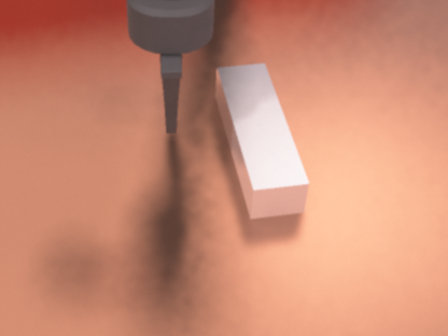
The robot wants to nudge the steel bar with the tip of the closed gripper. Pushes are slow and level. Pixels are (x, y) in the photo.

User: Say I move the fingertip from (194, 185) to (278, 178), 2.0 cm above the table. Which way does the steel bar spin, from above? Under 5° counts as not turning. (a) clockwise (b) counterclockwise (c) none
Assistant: b
